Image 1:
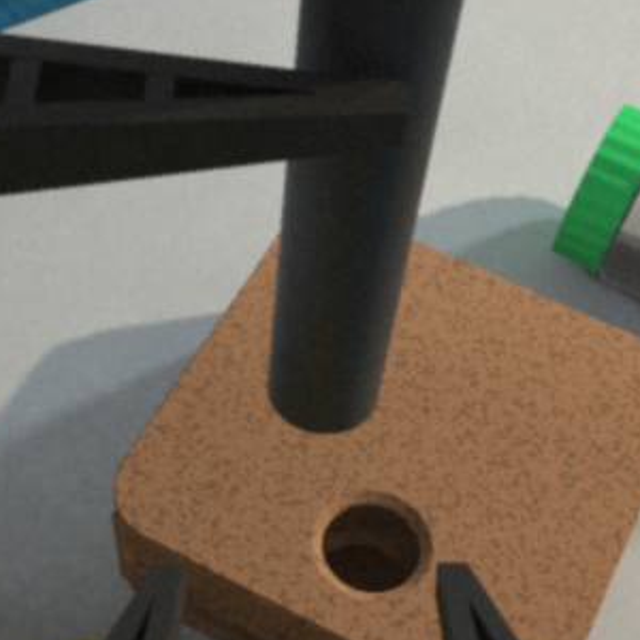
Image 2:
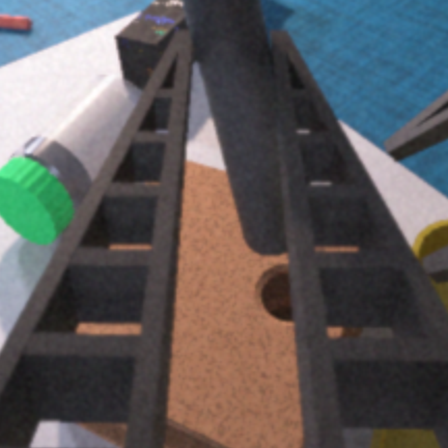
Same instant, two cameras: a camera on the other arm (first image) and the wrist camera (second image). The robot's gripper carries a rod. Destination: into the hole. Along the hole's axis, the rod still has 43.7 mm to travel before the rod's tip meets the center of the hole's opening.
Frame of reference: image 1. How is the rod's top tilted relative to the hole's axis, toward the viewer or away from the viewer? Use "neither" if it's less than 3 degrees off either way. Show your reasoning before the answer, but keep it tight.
If it were straight, the rod would be seen about 33° from end-on
It's seen about 39° from end-on
Its top leans 39 - 33 = 6° away from the viewer, so its tip points toward the viewer
Answer: away

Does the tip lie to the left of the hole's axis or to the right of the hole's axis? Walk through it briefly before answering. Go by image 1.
Tip at (321, 397), hole at (372, 544)
Gap along the axis ≈ 43.7 mm
Pushed straight in, it lands at (300, 522)
Its miss has a component of 74.9 px to the left
Scale that way ≈ 5.35 px/mm
Offset = 74.9 / 5.35 = 14.0 mm
Answer: left
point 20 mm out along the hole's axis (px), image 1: (387, 494)
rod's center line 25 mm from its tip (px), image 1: (338, 283)
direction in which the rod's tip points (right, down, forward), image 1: [-0.05, 0.56, 0.83]
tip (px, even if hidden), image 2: (274, 234)
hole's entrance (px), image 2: (289, 293)
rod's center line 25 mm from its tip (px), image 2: (259, 168)
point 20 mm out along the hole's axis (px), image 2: (286, 251)
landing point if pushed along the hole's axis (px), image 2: (281, 332)

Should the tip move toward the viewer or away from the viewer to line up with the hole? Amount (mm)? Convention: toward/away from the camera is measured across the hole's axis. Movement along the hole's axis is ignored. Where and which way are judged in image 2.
13.6 mm away

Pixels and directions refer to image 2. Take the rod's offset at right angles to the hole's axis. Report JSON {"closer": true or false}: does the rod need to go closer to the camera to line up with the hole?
{"closer": false}
